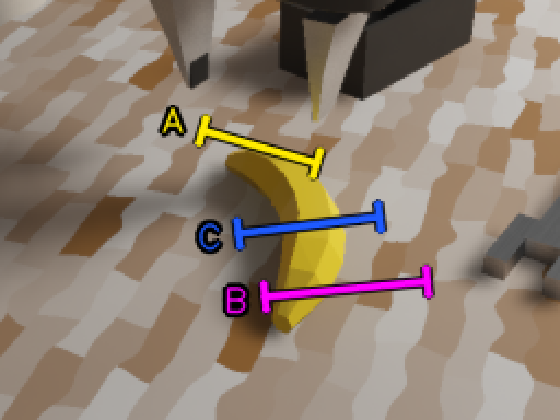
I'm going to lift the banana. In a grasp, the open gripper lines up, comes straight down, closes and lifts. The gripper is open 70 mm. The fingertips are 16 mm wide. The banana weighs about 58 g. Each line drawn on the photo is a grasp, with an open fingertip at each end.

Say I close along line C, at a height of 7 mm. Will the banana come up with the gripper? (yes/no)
yes
